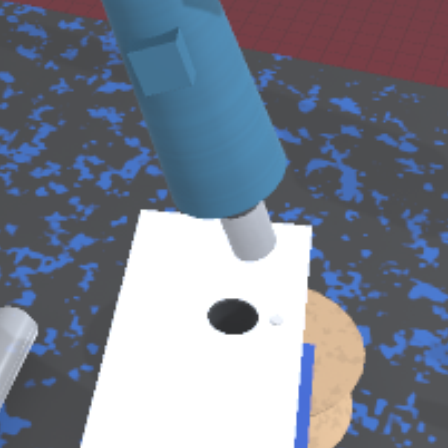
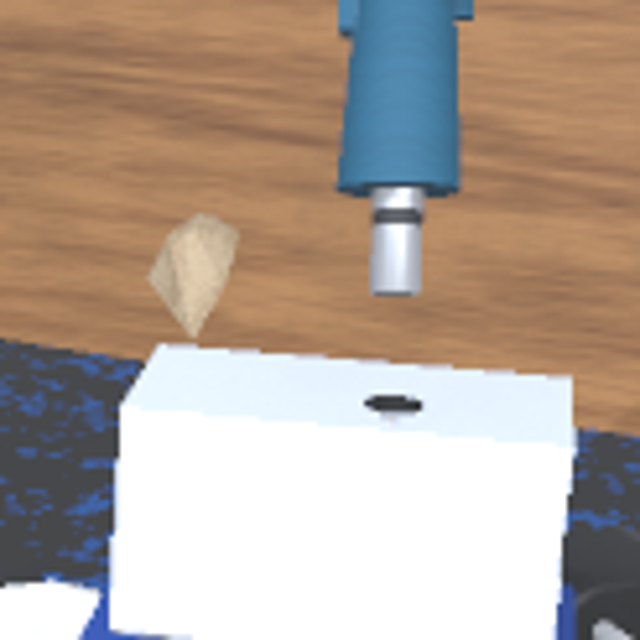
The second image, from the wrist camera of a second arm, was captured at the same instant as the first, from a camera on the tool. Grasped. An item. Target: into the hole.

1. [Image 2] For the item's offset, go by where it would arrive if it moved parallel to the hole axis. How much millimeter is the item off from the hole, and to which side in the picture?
1.2 mm to the left

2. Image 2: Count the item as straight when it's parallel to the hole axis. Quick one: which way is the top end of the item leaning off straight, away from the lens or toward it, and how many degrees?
Away from the lens, 20.3°

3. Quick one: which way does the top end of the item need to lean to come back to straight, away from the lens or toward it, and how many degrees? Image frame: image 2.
Toward the lens, 20.3°

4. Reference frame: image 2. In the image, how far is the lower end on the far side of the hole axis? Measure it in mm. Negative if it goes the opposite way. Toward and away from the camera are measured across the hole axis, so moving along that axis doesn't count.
-2.3

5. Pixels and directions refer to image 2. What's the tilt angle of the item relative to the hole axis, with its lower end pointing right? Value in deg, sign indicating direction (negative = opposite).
3.0

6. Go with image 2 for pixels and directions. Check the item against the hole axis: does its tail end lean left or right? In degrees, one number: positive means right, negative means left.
-3.0
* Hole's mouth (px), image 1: [232, 316]
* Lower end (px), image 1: [255, 246]
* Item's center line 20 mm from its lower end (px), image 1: [212, 136]
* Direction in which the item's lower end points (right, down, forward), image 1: [0.36, 0.59, 0.73]
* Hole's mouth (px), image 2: [393, 404]
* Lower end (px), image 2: [394, 294]
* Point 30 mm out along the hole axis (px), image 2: [414, 178]
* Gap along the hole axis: 15.6 mm
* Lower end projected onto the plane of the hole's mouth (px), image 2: [384, 409]
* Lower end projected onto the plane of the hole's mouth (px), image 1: [247, 322]

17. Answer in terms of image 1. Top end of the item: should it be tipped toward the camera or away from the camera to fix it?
away

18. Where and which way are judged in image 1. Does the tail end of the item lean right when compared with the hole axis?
No

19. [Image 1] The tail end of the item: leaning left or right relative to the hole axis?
Left
